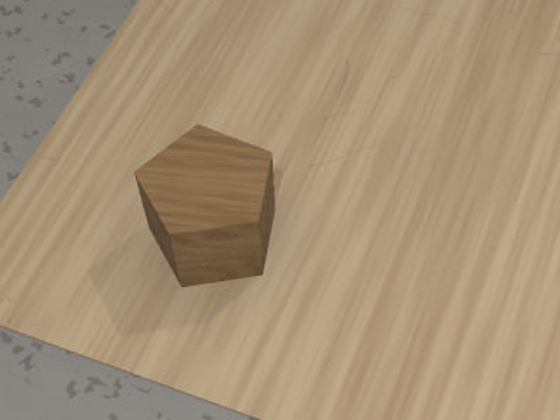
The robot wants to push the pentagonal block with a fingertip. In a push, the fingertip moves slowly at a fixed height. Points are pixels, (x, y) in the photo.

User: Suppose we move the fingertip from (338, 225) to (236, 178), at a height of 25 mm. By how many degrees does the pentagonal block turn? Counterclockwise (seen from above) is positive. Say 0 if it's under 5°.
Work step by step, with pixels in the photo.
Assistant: In the photo, it goes mostly left.
The center of mass is at (210, 208). Projected to the push's height, it's at (209, 201).
The push's line passes above the center of mass.
Pushing left, above the center of mass, turns it counterclockwise.
Answer: 22
